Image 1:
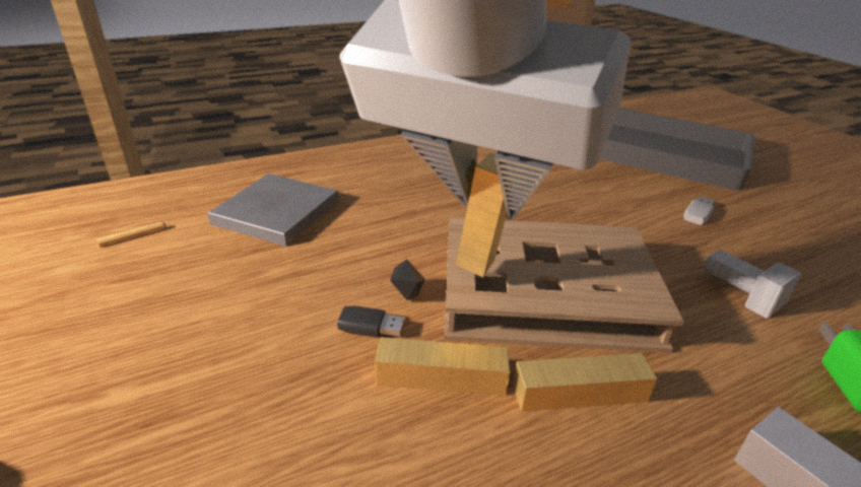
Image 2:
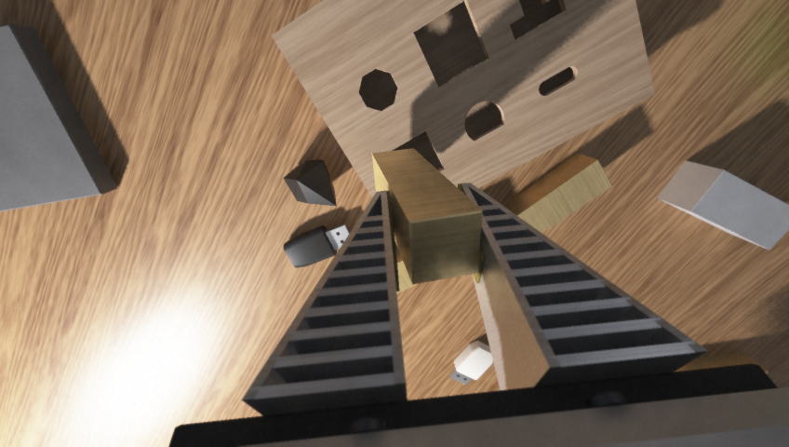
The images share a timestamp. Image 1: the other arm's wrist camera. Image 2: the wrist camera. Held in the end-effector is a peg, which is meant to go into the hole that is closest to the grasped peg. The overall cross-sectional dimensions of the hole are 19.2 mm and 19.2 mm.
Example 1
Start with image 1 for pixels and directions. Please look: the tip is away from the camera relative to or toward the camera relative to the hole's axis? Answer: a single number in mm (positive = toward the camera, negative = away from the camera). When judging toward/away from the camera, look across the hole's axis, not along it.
-2
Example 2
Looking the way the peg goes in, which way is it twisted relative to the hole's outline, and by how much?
Clockwise, 25°
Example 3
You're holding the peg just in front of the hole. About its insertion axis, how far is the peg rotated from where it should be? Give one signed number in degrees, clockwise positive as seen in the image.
+25°
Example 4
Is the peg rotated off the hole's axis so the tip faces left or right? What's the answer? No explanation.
left
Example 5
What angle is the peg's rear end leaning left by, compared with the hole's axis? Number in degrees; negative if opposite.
-6
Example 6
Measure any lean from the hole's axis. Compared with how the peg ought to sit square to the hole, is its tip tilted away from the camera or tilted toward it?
Away from the camera
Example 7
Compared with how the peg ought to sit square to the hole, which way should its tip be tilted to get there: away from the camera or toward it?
Toward it
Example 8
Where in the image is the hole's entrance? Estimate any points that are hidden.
(491, 281)
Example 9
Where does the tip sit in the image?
(475, 263)
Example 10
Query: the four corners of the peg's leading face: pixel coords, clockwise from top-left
(468, 250), (493, 261), (482, 277), (456, 265)
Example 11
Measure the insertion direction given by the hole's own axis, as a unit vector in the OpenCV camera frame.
[-0.03, 0.83, 0.56]
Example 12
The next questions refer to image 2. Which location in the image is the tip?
(394, 171)
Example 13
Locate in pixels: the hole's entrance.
(416, 161)
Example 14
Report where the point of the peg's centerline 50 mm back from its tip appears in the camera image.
(426, 219)
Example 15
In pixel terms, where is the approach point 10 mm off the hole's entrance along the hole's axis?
(419, 166)
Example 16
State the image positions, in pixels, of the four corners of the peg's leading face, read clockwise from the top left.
(372, 153), (412, 149), (414, 187), (376, 192)
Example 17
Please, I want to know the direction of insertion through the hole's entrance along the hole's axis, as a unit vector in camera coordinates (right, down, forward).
[-0.06, -0.39, 0.92]
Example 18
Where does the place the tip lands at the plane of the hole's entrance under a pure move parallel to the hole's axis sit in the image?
(393, 165)
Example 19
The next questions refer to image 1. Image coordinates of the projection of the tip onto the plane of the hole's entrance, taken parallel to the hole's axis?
(473, 277)
